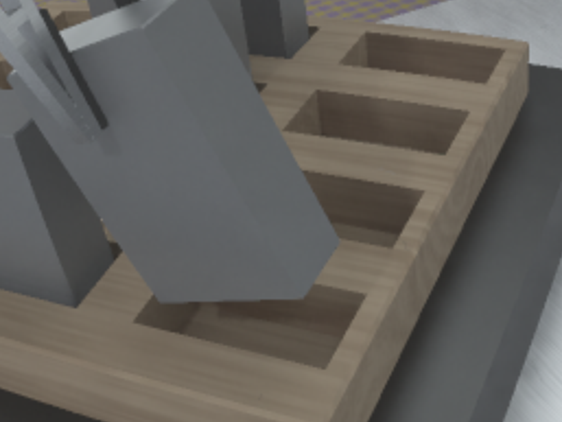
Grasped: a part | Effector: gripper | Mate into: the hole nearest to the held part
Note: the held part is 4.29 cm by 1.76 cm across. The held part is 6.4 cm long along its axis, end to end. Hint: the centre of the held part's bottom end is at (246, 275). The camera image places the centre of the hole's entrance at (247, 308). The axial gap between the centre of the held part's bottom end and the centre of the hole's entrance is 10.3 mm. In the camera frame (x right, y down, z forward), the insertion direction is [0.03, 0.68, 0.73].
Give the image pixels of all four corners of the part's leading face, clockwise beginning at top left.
(200, 255), (338, 245), (303, 298), (163, 303)
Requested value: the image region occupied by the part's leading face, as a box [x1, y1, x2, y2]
[163, 245, 338, 303]
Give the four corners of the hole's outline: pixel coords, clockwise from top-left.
(182, 255), (367, 294), (325, 369), (132, 322)
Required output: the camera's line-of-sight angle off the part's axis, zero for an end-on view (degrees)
62
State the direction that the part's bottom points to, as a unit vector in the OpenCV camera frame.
[0.37, 0.69, 0.62]
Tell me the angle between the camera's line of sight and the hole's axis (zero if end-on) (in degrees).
47
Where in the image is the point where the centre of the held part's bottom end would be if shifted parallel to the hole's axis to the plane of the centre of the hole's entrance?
(254, 308)
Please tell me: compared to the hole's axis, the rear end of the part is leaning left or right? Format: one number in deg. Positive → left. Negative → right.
17
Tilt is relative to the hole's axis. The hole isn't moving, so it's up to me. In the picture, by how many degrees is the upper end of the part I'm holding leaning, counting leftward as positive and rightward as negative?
17°
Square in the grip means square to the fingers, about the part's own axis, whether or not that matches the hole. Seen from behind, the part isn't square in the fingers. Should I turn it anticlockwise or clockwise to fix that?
clockwise
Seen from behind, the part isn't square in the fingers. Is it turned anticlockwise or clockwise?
anticlockwise
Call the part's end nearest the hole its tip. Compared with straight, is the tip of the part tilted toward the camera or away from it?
The tip is tilted 11° toward the camera.
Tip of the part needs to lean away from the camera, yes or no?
Yes
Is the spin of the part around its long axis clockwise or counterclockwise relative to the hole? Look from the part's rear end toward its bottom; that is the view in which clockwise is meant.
clockwise
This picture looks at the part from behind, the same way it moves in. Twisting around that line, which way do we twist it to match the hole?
Counterclockwise.
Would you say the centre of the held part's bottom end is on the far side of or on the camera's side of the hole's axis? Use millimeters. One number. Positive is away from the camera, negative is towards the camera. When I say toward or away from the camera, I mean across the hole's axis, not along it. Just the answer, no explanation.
-1
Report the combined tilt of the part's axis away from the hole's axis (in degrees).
20
